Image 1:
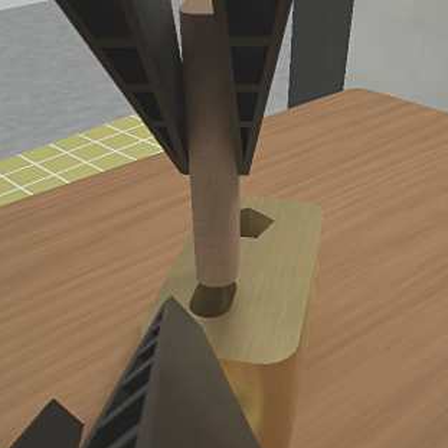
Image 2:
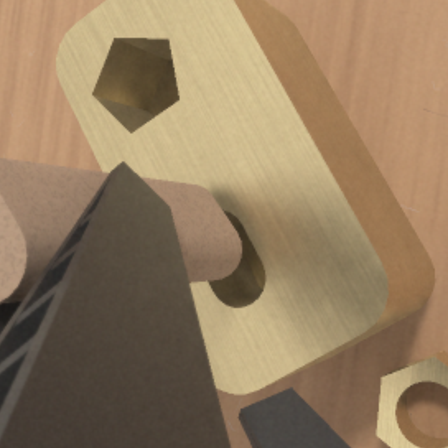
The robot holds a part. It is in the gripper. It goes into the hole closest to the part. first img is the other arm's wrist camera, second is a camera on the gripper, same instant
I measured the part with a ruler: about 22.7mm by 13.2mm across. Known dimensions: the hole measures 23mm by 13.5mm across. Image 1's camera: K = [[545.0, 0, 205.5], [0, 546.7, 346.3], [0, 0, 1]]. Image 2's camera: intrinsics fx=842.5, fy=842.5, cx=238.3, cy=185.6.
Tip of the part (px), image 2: (202, 231)
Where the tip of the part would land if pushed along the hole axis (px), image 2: (215, 231)
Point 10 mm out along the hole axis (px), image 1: (212, 270)
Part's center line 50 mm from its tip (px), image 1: (213, 108)
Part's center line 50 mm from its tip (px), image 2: (70, 229)
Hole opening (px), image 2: (227, 258)
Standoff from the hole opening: 7.0 mm
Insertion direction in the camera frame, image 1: [0.04, 0.74, 0.67]
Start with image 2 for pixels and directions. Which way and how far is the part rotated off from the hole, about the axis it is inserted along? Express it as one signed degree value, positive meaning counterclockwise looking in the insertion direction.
+7°
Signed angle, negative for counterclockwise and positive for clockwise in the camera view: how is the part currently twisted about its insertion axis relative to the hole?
-7°
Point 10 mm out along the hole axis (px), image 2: (208, 259)
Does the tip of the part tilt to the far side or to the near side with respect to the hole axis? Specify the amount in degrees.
0°
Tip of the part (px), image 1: (218, 266)
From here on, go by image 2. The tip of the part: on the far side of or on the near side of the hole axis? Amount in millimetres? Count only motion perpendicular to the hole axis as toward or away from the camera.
Far side, 2.9 mm
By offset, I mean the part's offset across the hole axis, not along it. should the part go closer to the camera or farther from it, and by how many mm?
closer to the camera, 2.9 mm
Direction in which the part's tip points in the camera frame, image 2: [0.39, 0.06, 0.92]
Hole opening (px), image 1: (213, 295)
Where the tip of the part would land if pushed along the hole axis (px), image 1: (219, 284)
